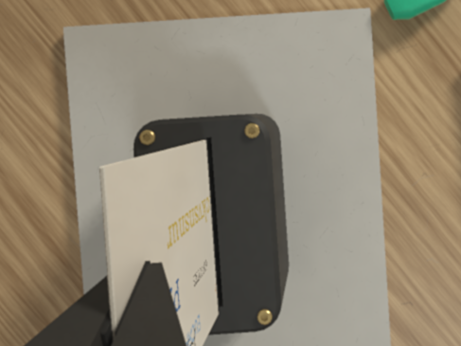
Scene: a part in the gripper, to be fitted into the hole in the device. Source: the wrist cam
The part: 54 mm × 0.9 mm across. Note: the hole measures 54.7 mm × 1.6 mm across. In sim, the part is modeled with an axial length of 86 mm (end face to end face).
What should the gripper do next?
It's lined up and straight, so push it straight in.

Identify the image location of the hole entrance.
(214, 222)

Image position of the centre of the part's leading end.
(210, 227)

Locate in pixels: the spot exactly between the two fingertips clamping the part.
(148, 295)

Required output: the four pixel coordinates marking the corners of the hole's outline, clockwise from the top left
(206, 139), (211, 139), (223, 304), (218, 304)

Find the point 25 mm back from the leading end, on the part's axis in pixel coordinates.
(193, 246)

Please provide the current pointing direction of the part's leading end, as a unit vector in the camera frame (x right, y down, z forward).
[-0.01, -0.03, 1.00]

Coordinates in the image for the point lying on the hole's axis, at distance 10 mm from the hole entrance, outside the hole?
(209, 228)

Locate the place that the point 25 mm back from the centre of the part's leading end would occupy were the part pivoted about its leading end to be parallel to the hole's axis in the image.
(193, 246)

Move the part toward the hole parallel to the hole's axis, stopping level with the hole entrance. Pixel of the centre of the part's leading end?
(214, 223)

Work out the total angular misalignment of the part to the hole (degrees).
0
